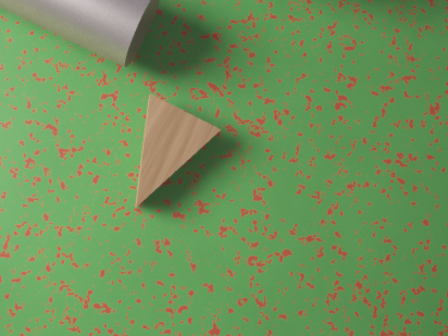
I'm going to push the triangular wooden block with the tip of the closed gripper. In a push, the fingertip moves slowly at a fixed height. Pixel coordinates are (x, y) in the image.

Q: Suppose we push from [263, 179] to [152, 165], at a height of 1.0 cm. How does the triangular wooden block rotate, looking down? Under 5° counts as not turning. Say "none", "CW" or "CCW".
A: CW
